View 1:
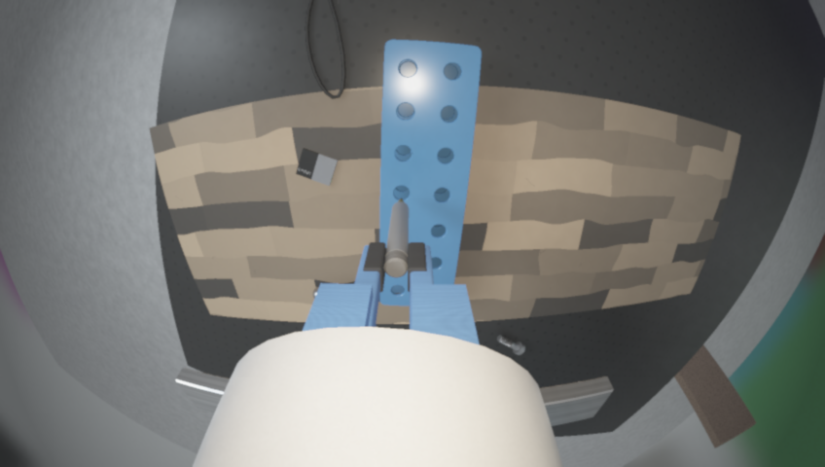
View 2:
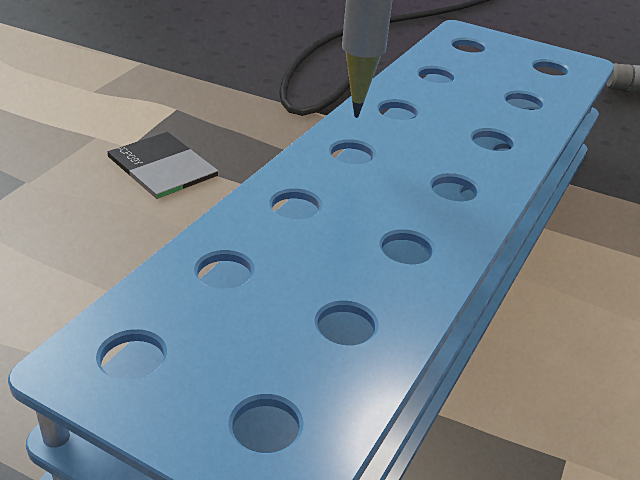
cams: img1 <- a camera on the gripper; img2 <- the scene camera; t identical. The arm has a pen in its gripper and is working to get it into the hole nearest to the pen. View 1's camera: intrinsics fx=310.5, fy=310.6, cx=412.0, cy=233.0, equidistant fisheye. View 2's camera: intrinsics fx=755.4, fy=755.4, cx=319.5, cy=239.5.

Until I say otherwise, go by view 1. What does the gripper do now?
It's lined up and straight, so push it straight in.

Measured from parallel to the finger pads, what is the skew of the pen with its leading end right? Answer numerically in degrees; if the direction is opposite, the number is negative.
0
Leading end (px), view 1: [401, 198]
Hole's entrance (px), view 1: [401, 193]
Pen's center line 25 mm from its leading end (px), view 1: [400, 213]
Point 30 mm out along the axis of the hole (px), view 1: [400, 209]
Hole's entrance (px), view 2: [352, 151]
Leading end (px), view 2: [356, 116]
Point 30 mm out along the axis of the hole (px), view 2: [363, 46]
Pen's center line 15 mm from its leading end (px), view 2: [362, 63]
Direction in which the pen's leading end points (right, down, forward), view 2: [-0.07, 0.79, 0.61]
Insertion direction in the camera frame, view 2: [-0.07, 0.79, 0.61]
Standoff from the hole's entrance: 10.5 mm
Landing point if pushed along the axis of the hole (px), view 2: [352, 151]
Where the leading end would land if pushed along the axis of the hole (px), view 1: [401, 193]
